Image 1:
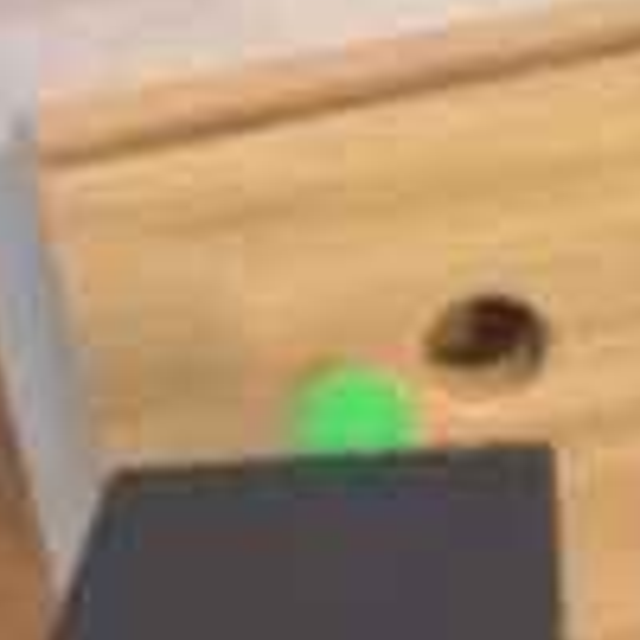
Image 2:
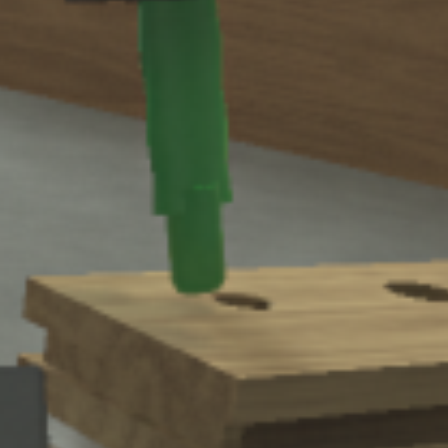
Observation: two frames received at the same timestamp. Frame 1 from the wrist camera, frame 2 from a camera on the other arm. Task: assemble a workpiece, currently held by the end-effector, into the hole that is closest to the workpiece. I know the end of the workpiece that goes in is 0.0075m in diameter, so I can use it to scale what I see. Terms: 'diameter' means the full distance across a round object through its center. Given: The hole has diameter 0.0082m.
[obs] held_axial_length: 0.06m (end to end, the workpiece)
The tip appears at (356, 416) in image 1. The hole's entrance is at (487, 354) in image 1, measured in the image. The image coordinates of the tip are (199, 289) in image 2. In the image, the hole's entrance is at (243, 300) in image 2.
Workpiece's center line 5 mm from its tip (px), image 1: (353, 444)
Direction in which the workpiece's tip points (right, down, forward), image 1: [0.01, -0.37, 0.93]
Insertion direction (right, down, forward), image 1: [-0.17, -0.47, 0.86]
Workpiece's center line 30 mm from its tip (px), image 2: (182, 67)
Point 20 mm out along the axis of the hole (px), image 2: (265, 159)
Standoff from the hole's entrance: 0.002 m
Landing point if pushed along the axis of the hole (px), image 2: (196, 305)
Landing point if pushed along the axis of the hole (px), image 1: (351, 399)
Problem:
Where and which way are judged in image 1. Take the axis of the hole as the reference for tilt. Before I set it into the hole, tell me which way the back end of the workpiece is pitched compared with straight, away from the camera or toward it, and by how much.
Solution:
Toward the camera by 10°
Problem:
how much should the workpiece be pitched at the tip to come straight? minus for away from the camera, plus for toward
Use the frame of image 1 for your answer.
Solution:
+10°
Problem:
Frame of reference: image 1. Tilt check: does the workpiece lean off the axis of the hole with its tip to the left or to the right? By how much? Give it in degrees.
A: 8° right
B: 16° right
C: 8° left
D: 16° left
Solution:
A
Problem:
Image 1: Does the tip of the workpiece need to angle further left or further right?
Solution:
Further left
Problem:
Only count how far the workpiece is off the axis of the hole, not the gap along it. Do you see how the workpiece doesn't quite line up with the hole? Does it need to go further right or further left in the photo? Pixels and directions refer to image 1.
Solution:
It needs to go further right.
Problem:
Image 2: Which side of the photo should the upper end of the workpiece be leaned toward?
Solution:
The right.
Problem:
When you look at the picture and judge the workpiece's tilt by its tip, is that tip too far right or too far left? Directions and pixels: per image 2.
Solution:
The tip is too far right.
